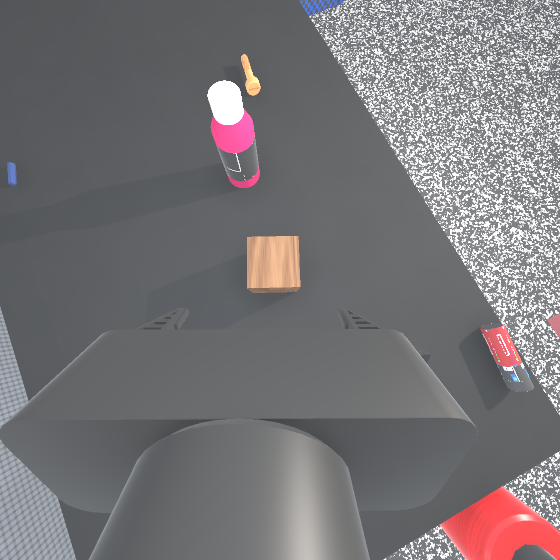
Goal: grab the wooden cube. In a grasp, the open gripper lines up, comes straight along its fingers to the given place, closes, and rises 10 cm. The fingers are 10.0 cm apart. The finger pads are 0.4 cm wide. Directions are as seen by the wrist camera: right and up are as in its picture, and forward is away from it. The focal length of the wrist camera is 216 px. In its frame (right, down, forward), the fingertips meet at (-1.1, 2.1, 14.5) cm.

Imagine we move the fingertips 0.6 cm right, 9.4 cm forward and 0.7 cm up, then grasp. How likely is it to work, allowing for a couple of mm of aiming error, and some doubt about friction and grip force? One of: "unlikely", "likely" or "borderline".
unlikely

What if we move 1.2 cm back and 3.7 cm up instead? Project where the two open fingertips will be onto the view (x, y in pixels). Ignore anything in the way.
(180, 252) and (343, 252)

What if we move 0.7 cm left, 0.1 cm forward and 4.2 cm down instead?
(179, 373) and (327, 372)
